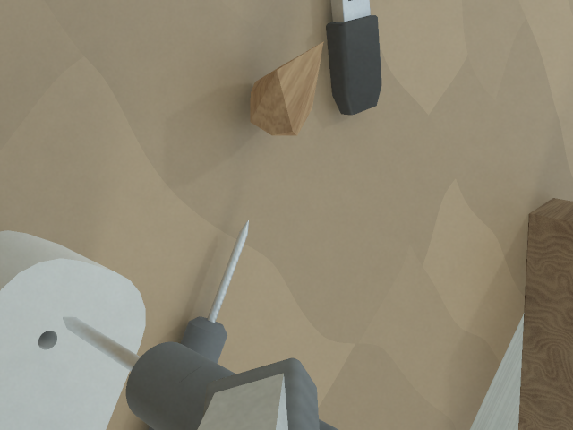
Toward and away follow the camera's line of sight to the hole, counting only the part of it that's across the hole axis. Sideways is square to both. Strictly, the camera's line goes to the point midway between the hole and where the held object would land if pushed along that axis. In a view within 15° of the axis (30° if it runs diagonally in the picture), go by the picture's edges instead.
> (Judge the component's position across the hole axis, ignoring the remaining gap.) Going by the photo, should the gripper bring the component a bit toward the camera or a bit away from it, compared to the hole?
A bit away from the camera, 5.7 mm.
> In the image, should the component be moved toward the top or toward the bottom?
Bottom
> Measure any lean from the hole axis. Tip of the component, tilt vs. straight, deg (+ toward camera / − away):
-2°
